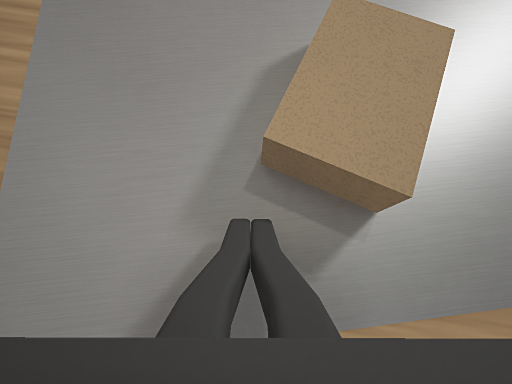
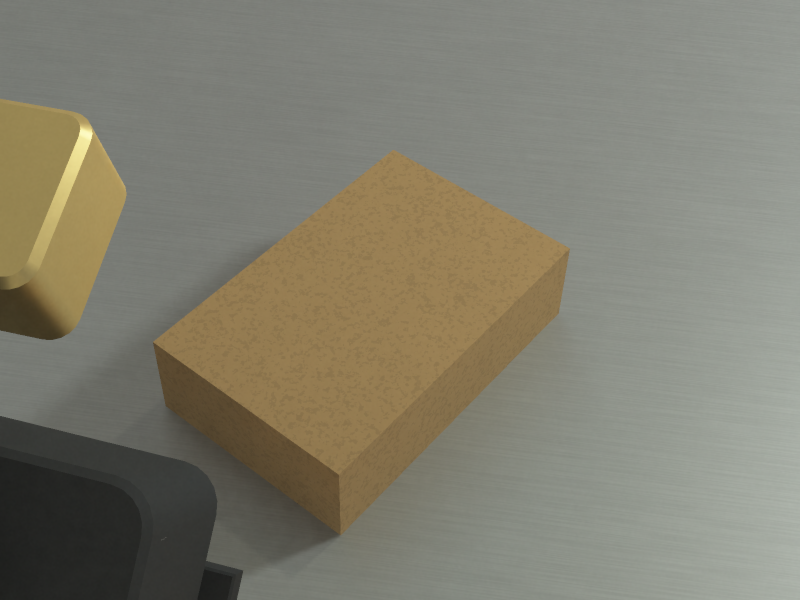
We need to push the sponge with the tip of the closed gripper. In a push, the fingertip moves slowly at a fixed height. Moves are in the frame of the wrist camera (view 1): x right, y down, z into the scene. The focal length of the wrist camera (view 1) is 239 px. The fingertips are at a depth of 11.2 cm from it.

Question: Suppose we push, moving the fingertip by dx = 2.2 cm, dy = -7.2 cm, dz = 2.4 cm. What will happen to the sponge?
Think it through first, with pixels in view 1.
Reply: The push goes from (250, 230) to (290, 97).
In view 1, it goes mostly up.
The center of mass is at (356, 97). Projected to the push's height, it's at (349, 109).
The push's line passes left of the center of mass.
Pushing up, left of the center of mass, turns it clockwise.
Answer: It slides, and turns clockwise by about 30° (seen from above).

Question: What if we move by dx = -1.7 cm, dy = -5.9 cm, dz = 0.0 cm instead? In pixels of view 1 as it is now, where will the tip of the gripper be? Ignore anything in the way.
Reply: (214, 105)
